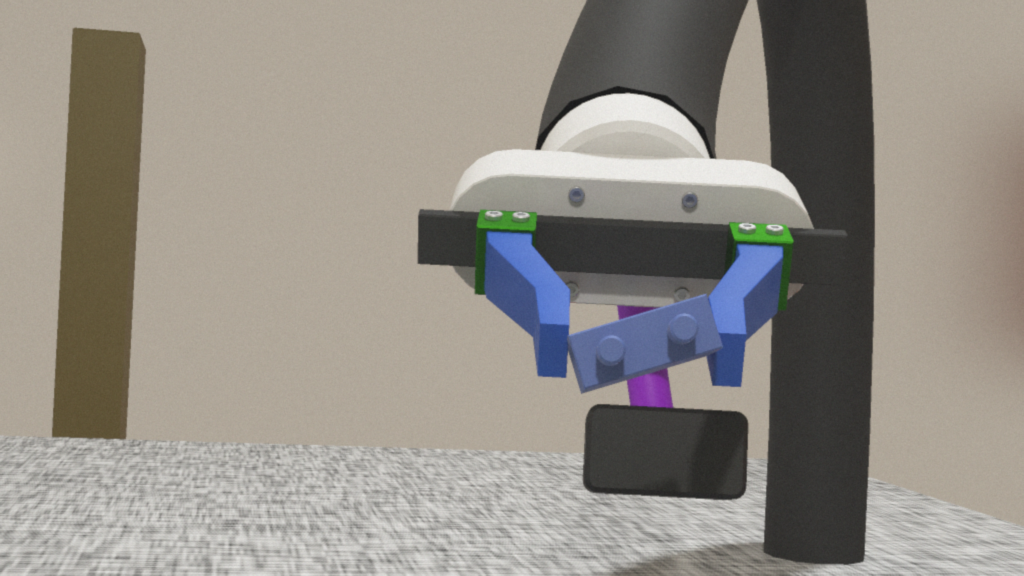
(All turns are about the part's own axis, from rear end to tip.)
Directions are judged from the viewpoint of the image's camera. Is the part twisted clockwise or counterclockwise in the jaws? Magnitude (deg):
counterclockwise, 20°
